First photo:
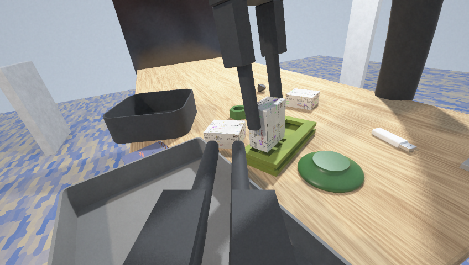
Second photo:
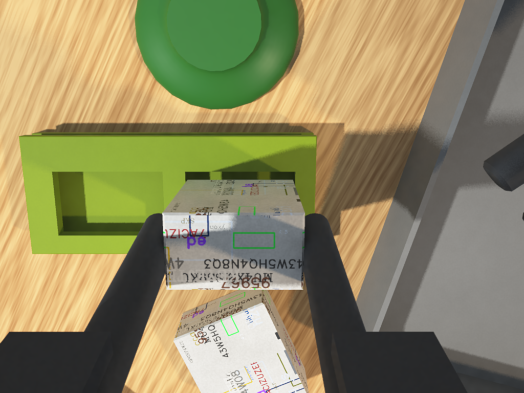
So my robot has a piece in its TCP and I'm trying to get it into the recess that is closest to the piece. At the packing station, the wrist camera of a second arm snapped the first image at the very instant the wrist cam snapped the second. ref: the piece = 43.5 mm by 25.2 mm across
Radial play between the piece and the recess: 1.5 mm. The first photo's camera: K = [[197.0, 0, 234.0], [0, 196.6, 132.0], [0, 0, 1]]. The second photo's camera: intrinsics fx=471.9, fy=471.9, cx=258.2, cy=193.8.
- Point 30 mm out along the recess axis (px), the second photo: [237, 224]

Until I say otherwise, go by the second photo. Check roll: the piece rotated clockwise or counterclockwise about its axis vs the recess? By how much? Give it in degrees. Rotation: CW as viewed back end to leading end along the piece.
0 degrees
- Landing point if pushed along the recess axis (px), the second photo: [240, 206]
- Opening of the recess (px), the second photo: [240, 204]
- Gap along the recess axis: 4 mm
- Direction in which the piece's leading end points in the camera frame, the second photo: [0.00, -0.22, 0.98]
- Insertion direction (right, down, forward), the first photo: [0.09, 0.87, 0.48]
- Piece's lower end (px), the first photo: [267, 141]

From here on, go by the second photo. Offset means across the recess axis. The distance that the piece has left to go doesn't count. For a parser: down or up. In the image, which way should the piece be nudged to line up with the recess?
up

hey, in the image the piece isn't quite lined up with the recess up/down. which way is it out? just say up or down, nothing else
down
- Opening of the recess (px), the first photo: [268, 144]
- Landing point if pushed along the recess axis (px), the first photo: [267, 144]
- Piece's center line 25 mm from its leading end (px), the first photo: [267, 124]

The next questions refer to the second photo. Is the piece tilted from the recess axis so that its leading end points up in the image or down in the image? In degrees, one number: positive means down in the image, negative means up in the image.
0
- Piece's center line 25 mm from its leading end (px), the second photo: [238, 226]

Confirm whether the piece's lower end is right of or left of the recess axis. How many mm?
0 mm
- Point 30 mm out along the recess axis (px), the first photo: [268, 123]
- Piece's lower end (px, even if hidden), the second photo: [240, 209]
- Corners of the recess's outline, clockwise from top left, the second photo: [185, 171], [295, 171], [294, 235], [187, 235]
